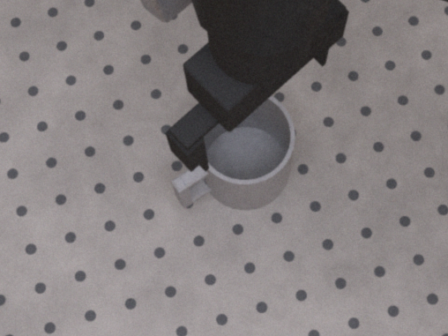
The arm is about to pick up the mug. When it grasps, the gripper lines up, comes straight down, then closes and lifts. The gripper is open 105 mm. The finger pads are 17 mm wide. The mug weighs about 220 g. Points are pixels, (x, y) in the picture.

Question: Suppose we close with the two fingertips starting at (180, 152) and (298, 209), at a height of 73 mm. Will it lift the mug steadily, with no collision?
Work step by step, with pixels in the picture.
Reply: Way in: clear.
The fingers overlap it by 18 mm from their tips.
Width at the pads: 48 mm
Once gripped, the pads press on it head-on.
Weight: about 220 g
Center of mass: (239, 158), 27 mm horizontally from the middle of where it's gripped
The pads can hold that.
Answer: Yes.
